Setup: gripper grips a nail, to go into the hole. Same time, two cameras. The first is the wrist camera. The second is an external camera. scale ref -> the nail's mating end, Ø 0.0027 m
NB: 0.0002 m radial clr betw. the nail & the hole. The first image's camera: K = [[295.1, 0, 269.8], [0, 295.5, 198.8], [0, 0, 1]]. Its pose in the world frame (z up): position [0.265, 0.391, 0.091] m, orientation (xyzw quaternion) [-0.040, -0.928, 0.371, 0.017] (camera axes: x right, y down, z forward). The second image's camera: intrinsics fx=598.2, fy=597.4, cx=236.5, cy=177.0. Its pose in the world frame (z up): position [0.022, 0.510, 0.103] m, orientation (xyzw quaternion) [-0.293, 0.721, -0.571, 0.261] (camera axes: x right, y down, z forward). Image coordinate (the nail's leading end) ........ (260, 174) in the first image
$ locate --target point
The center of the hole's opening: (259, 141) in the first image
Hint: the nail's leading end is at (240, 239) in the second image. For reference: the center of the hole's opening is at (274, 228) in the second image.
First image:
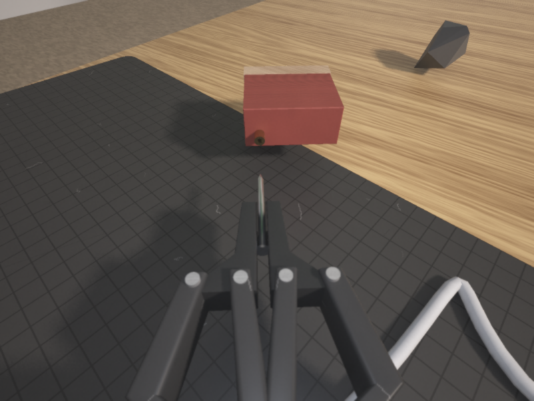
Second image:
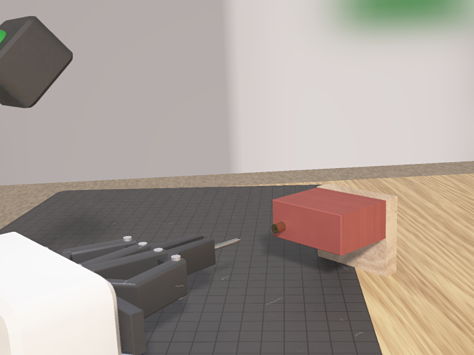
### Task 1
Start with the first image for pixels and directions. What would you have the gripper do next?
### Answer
It's lined up and straight, so slide it straight in.
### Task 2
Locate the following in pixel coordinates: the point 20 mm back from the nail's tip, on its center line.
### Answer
(261, 204)
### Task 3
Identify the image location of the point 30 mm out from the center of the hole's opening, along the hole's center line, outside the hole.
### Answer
(260, 178)
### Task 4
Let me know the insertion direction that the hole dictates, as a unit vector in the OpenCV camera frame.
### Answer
[-0.04, -0.72, 0.69]
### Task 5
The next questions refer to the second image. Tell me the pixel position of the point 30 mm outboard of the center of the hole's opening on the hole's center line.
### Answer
(237, 240)
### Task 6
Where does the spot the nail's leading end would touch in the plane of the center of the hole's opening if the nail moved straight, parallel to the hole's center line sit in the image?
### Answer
(274, 228)
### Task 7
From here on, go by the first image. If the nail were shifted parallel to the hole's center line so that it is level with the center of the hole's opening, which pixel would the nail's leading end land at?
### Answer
(259, 141)
